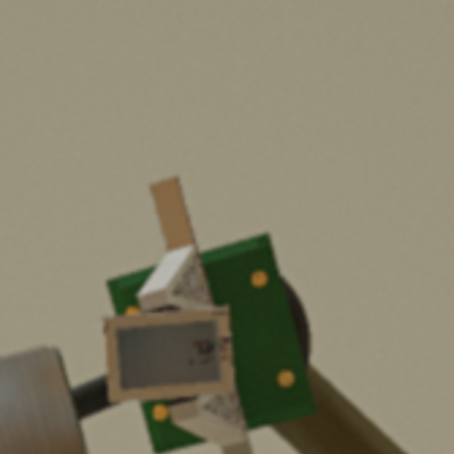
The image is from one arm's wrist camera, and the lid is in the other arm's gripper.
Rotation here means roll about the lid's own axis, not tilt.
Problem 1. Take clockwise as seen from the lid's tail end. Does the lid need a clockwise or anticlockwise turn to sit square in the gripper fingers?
clockwise
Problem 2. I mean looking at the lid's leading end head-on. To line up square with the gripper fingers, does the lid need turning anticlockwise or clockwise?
anticlockwise
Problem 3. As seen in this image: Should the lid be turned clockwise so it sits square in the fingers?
no
